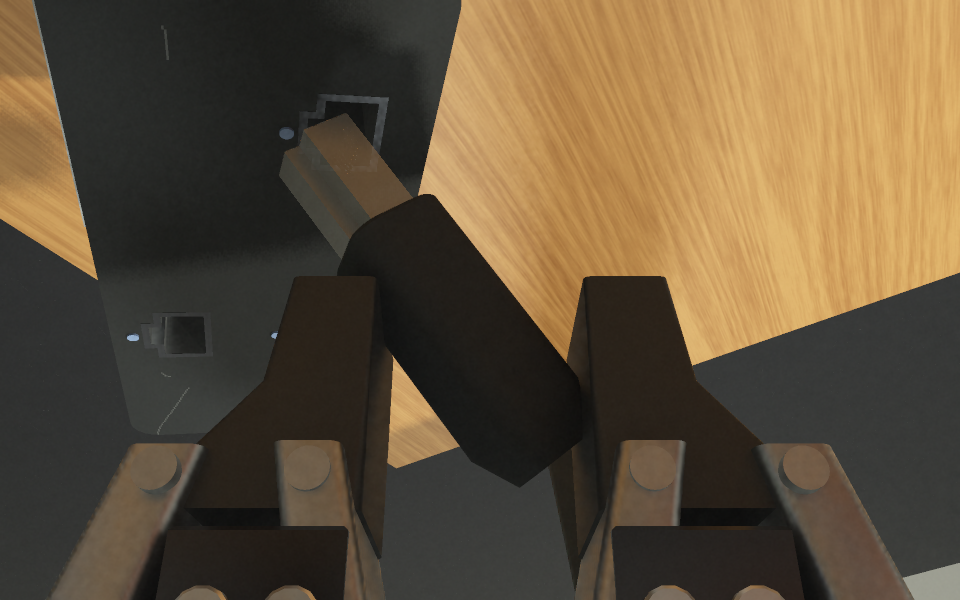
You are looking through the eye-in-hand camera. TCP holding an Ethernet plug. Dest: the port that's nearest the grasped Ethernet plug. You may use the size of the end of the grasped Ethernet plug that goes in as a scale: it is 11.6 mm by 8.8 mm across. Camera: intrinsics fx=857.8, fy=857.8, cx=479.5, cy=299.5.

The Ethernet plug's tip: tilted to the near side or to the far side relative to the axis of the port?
Near side
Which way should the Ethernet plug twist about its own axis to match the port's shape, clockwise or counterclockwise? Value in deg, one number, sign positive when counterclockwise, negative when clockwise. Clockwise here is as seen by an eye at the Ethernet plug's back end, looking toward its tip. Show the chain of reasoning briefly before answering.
Across its tip, its midline runs from x=287, y=159 to x=343, y=137
Matched to the port, that would run from x=287, y=161 to x=343, y=135
So it's rolled about 4° clockwise
Final answer: +4
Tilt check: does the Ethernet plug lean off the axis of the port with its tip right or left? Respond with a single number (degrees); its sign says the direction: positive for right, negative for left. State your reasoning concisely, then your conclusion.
Tip at x=316, y=148
50 mm back along its center line: x=552, y=458
If it were straight, that would be at x=343, y=512
The difference has a component of 226.3 px right
At about 9.14 px/mm, that's 226.3 / 9.14 = 24.8 mm
Its back end leans asin(24.8 / 50) = 30° that way, so its tip points left
Final answer: -30
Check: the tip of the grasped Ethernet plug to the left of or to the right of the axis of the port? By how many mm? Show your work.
Tip at x=316, y=148, port at x=348, y=134
Gap along the axis ≈ 8.5 mm
Pushed straight in, it lands at x=312, y=103
Its miss has a component of 32.7 px left
Scale that way ≈ 7.25 px/mm
Offset = 32.7 / 7.25 = 4.5 mm
Final answer: 4.5 mm left
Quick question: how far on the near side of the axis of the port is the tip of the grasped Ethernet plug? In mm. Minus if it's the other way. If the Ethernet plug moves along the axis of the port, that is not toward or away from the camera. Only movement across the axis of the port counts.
+6.2
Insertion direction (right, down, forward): [-0.16, -0.81, 0.56]
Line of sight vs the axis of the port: 44°
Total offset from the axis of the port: 7.6 mm
